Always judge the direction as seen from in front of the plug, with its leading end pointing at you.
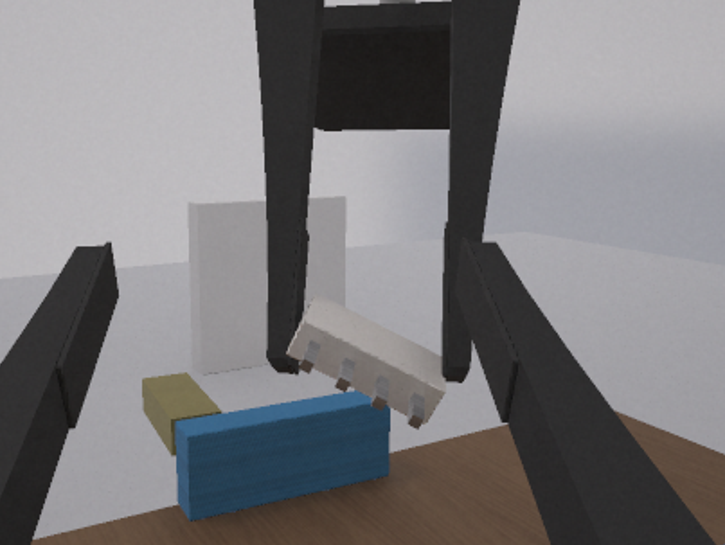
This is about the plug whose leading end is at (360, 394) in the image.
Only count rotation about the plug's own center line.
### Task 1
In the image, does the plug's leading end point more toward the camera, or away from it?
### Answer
toward
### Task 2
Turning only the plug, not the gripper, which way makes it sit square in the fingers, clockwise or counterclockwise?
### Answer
counterclockwise
